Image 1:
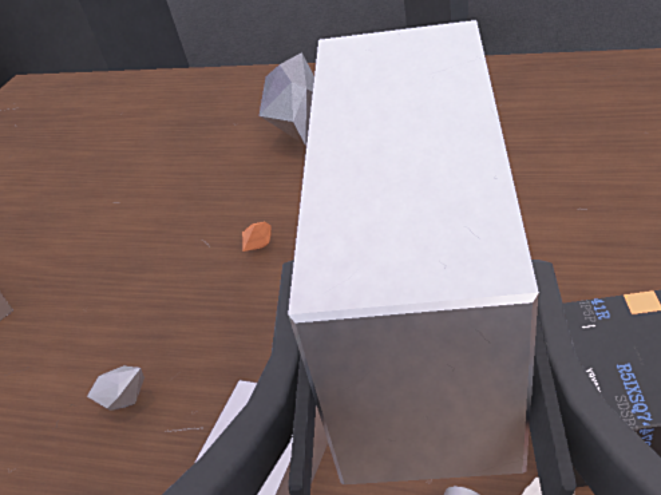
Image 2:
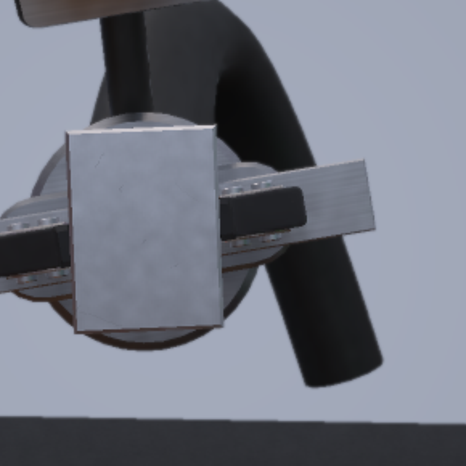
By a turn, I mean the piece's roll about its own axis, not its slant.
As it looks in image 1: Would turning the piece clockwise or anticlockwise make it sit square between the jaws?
Clockwise

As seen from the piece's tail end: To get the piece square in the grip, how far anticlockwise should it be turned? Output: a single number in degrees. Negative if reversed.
-7

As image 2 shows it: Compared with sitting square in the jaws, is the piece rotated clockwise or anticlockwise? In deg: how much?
7° clockwise
